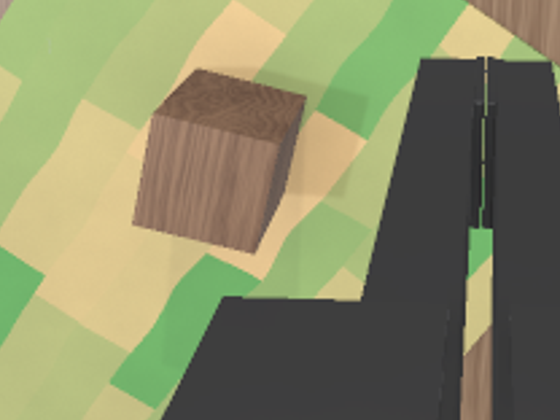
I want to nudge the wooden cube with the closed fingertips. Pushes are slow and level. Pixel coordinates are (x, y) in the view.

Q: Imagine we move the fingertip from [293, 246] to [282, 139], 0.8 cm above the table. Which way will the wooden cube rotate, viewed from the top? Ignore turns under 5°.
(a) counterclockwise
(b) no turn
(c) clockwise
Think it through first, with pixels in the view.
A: In the view, it goes mostly up.
The center of mass is at [224, 157]. Projected to the push's height, it's at [234, 142].
The push's line passes right of the center of mass.
Pushing up, right of the center of mass, turns it counterclockwise.
Answer: a
